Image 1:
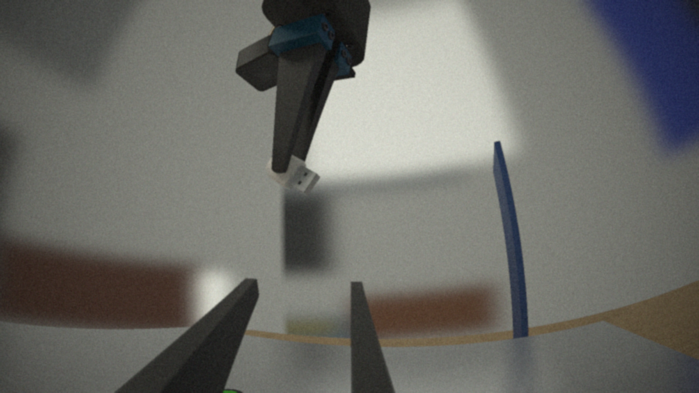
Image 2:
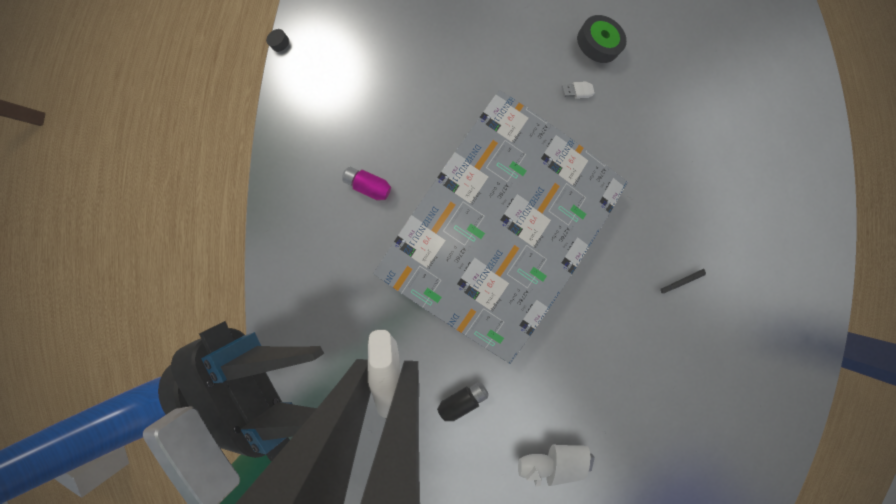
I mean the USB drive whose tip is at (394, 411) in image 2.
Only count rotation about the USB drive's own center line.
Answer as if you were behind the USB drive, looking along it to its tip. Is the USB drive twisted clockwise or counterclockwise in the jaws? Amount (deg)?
counterclockwise, 9 degrees

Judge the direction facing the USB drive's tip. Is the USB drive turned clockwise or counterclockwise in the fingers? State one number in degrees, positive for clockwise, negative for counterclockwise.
9

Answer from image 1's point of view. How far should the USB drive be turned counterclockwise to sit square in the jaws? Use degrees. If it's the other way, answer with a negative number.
9

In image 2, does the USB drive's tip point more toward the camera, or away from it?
away
